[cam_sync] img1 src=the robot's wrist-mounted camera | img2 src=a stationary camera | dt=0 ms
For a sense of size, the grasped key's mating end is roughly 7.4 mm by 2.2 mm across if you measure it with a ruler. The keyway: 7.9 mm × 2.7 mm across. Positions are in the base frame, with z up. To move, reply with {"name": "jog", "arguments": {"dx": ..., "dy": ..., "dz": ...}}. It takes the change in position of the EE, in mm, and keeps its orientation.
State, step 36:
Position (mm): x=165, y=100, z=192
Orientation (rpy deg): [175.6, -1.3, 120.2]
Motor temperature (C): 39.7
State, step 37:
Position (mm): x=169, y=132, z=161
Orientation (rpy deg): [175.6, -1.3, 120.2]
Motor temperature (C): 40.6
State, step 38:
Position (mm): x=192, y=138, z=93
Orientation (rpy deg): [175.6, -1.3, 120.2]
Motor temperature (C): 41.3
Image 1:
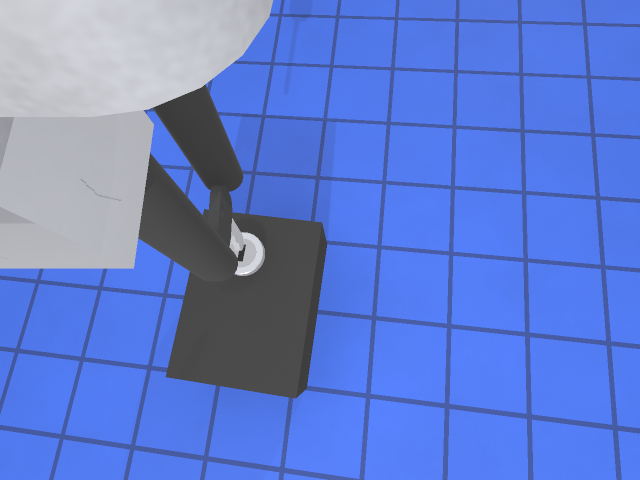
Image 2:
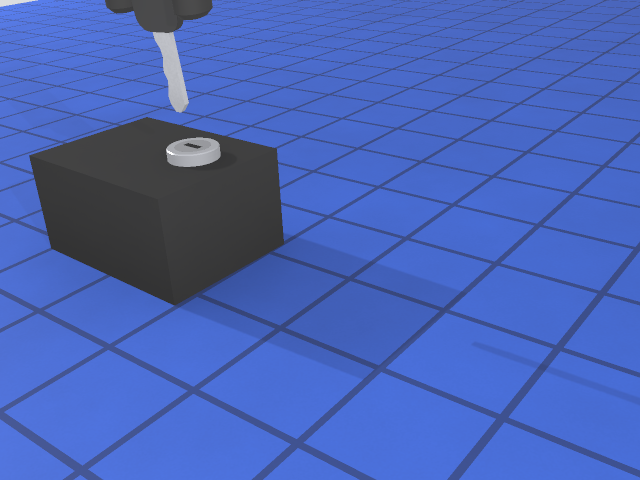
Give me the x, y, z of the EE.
x=192, y=138, z=93

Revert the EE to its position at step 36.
{"name": "jog", "arguments": {"dx": -27, "dy": -38, "dz": 99}}
